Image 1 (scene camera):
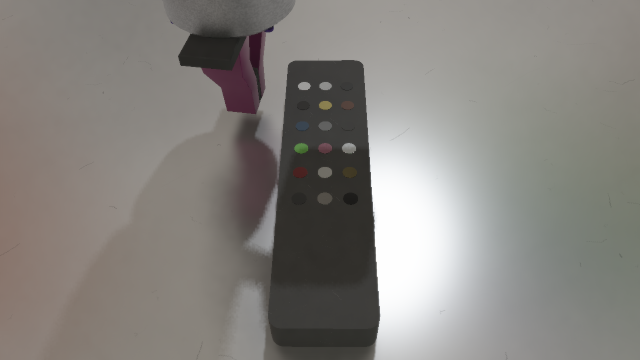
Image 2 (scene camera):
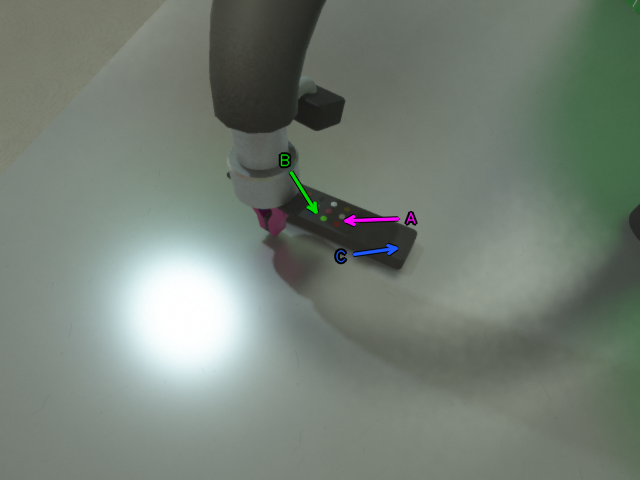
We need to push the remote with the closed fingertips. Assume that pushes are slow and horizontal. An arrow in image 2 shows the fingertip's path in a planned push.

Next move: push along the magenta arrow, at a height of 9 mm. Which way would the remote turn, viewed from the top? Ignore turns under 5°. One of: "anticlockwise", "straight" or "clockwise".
clockwise
